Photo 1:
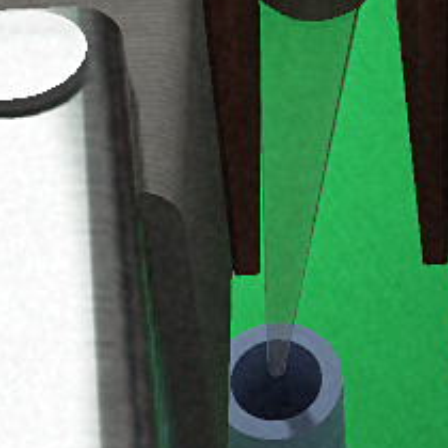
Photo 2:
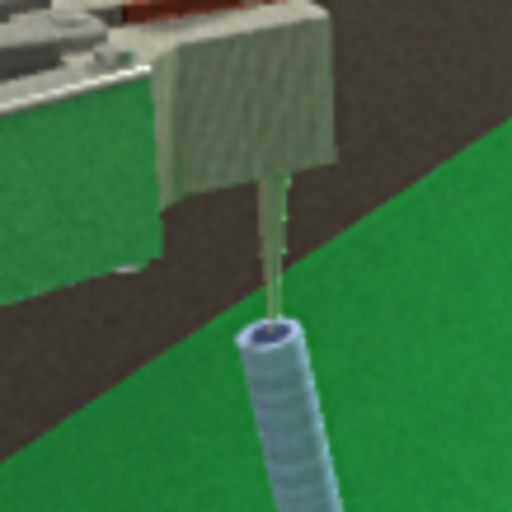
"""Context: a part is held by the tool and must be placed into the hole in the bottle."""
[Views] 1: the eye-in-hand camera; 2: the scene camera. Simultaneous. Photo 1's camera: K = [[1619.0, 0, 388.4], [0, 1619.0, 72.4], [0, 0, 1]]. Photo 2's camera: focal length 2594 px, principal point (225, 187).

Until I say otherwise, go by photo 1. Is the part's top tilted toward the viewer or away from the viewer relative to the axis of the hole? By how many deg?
8 degrees away
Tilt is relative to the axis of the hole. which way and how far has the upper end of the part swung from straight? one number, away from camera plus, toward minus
+8°
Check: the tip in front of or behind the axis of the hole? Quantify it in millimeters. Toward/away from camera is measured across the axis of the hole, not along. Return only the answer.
0.6 mm behind
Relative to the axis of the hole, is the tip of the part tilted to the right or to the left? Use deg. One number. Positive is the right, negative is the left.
-7
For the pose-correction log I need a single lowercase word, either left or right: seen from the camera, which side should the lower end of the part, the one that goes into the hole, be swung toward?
right
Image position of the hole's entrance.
(276, 379)
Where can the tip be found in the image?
(276, 369)
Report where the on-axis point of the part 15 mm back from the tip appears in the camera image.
(289, 211)
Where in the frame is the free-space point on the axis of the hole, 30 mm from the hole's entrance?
(242, 91)
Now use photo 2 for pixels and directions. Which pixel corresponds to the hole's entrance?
(269, 333)
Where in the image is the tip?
(273, 330)
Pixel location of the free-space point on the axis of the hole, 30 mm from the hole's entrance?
(223, 130)
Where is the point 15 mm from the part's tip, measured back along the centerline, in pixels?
(271, 231)
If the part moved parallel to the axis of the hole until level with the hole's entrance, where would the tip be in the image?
(273, 332)
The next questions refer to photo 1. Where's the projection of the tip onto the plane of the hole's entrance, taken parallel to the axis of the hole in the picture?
(276, 371)
